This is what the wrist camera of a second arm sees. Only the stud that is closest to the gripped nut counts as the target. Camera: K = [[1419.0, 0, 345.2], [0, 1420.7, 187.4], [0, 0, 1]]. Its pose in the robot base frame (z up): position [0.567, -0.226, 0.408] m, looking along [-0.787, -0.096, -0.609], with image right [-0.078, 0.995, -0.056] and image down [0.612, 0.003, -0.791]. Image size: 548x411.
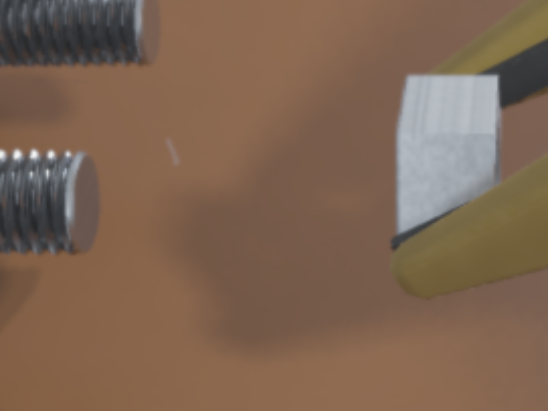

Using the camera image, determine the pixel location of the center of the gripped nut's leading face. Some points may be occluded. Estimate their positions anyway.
[405, 176]
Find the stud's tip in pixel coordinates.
[87, 203]
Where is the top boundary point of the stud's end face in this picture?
[87, 152]
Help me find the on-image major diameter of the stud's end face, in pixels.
101 px
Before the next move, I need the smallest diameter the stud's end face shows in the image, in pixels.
28 px
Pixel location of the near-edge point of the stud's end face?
[72, 203]
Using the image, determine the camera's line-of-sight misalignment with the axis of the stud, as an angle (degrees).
74 degrees
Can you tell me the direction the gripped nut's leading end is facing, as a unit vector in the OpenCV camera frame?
[-0.99, -0.01, 0.14]
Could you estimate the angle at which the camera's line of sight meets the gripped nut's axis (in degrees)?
84 degrees
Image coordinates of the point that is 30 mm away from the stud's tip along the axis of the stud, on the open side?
[404, 204]
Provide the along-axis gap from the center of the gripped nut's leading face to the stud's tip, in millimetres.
30.0 mm
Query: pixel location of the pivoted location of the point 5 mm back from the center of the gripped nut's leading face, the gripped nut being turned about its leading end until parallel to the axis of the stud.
[459, 176]
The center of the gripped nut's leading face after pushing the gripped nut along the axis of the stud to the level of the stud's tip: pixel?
[87, 175]
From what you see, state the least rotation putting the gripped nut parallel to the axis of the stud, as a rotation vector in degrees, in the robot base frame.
[-1, 0, 2]
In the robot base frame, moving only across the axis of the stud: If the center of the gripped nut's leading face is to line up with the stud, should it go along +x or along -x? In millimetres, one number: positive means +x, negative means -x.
+1.8
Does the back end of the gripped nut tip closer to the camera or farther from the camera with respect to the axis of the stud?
Closer
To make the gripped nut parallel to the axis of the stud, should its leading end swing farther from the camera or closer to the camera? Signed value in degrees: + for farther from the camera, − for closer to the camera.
-3
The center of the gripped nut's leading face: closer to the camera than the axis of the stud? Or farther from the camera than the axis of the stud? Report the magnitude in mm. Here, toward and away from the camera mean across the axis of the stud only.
Farther, 0.2 mm
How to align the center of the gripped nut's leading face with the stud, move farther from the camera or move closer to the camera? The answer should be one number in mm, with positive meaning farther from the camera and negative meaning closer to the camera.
-0.2
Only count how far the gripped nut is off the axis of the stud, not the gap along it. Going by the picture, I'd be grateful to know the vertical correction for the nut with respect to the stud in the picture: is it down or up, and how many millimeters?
Down, 2.6 mm
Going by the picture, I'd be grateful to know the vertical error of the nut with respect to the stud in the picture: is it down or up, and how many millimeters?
Up, 2.6 mm
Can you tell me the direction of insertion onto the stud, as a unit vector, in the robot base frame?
[0.00, -1.00, 0.00]
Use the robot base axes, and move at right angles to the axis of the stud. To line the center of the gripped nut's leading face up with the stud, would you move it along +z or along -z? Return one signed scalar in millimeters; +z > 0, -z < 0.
-1.9
